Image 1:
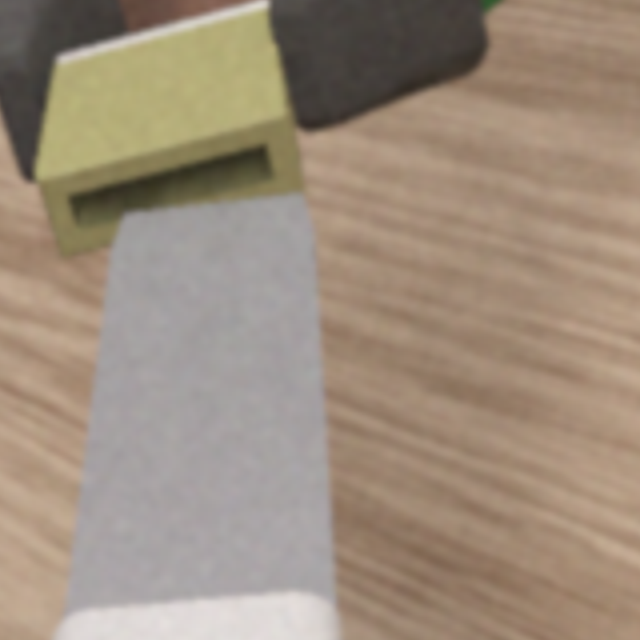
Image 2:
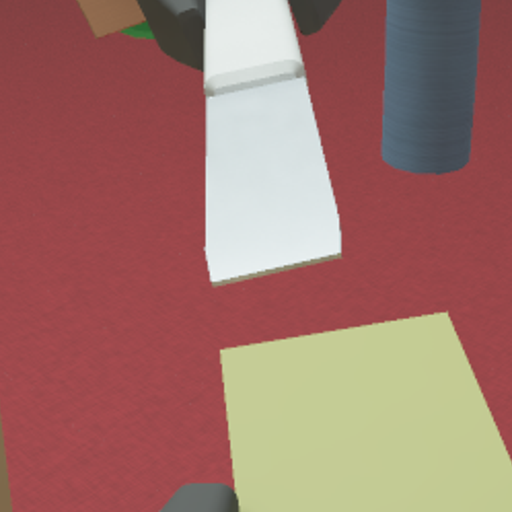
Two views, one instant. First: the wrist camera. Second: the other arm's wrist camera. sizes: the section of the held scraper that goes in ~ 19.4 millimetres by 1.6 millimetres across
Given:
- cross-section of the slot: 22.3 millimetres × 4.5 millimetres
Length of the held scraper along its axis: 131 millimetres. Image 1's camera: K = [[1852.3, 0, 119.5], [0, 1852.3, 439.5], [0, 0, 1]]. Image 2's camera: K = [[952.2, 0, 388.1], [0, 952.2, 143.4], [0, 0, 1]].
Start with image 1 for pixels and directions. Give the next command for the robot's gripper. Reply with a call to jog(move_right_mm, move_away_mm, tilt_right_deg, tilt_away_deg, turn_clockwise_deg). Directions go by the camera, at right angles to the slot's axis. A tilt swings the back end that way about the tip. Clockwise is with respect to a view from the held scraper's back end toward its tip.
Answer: jog(-4.4, 4.1, 2, -5, -7)
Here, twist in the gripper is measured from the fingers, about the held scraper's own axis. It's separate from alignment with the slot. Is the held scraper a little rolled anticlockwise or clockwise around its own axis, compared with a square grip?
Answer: Anticlockwise
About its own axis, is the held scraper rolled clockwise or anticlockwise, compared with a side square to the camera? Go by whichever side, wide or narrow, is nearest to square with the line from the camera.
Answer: Anticlockwise
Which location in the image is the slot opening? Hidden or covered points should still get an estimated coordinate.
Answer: (171,187)
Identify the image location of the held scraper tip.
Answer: (213,207)
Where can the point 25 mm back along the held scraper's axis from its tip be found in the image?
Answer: (209,338)
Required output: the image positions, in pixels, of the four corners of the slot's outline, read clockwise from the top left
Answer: (66,194), (266,142), (276,180), (78,232)
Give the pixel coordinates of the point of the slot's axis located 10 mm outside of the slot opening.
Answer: (170,223)
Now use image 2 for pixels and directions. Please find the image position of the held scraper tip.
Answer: (277,269)
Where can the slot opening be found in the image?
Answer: (337,359)
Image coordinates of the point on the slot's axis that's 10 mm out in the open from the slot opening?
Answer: (324,308)
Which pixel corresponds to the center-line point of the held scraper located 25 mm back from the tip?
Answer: (267,184)
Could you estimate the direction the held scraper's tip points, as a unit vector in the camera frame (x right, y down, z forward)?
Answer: [0.17, 0.42, -0.89]
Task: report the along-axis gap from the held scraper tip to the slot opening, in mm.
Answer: 15.9 mm
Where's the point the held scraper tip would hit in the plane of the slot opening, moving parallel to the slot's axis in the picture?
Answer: (293,348)
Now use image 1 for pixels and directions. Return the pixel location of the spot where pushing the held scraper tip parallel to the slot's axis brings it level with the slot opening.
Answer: (211,150)
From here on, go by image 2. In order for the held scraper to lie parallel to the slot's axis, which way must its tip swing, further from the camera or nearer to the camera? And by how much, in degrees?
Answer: Further, 5 degrees
